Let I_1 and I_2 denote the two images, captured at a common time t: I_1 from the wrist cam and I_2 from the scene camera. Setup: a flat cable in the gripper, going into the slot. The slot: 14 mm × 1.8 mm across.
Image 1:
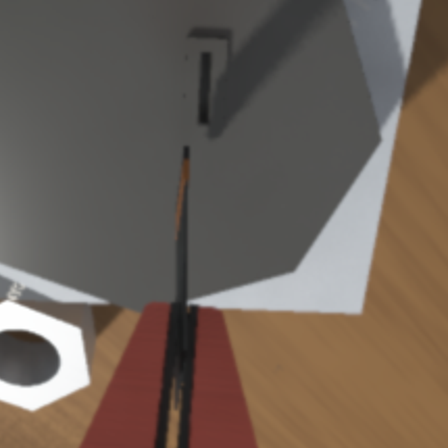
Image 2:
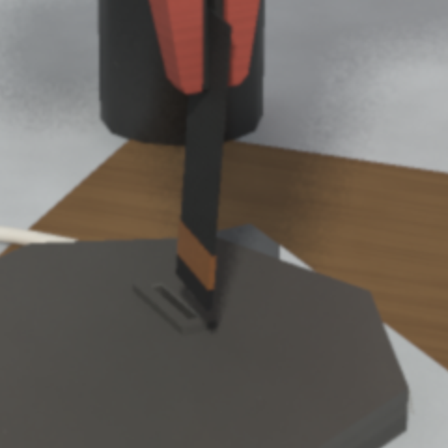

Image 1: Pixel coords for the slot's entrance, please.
[205, 89]
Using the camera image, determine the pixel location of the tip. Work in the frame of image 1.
[182, 176]
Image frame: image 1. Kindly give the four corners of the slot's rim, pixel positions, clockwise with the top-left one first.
[201, 52], [211, 53], [208, 124], [198, 124]
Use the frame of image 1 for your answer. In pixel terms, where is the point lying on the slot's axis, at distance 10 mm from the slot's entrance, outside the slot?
[204, 116]
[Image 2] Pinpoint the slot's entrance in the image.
[175, 300]
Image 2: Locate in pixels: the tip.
[193, 292]
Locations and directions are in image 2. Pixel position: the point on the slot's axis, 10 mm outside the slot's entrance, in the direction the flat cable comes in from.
[175, 248]
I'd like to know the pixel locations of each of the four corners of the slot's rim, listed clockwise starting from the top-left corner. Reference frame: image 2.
[152, 285], [161, 283], [198, 316], [189, 318]
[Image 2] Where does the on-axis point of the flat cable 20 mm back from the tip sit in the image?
[201, 183]
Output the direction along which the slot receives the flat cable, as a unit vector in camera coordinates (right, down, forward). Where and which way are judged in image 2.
[0.01, 0.94, 0.35]
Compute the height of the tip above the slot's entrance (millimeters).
8
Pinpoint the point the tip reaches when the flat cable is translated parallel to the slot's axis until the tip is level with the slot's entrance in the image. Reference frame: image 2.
[193, 336]
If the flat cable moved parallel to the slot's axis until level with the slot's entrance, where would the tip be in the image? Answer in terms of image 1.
[184, 152]
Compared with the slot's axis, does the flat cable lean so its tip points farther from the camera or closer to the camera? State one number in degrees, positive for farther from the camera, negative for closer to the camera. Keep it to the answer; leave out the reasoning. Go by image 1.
-3.8
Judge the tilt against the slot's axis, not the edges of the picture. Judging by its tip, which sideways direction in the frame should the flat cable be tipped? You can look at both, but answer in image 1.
Right
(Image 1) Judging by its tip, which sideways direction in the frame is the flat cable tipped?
Left
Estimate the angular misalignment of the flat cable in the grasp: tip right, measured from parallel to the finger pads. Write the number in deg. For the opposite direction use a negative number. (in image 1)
-3.3
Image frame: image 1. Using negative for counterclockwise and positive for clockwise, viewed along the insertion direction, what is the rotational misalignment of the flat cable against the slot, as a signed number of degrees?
+4.9°
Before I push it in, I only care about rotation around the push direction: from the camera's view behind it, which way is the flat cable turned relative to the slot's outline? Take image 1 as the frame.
Clockwise
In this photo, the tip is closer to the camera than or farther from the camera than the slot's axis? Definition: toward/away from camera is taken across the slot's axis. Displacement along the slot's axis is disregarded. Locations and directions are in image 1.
Farther
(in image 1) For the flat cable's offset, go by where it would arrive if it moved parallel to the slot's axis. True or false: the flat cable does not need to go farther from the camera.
True
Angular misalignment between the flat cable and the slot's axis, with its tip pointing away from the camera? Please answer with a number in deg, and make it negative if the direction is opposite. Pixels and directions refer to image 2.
2.6
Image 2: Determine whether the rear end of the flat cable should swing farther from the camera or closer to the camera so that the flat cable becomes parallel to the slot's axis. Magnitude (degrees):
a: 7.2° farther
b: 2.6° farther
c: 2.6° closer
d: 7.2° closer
b
